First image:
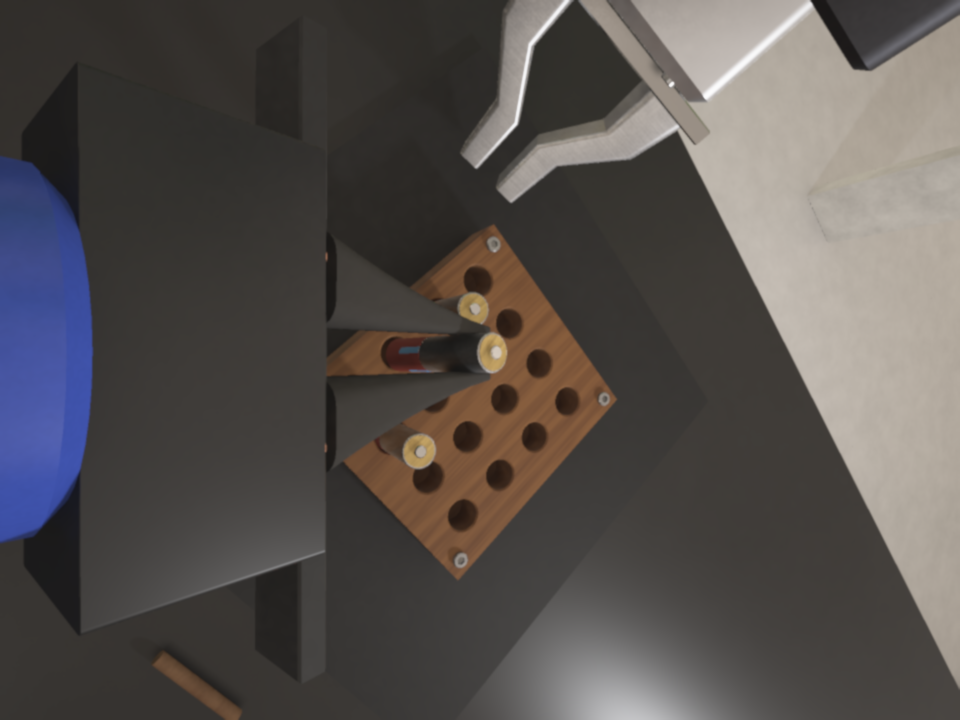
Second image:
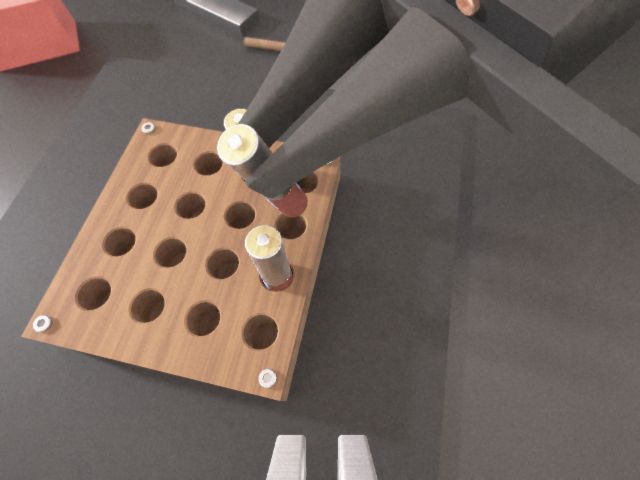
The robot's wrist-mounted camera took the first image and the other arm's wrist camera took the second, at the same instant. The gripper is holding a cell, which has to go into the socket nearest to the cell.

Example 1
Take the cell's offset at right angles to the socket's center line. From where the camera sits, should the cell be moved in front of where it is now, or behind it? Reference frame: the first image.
behind

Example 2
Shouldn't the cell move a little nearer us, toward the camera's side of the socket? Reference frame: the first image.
No

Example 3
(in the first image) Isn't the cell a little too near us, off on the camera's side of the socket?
Yes

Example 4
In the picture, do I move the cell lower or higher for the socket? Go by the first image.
Move it higher in the picture.

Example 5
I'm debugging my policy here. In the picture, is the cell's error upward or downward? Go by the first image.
Downward

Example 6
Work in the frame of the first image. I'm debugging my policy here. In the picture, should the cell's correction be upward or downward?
Upward

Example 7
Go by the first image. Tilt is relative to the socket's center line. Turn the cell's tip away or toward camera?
away
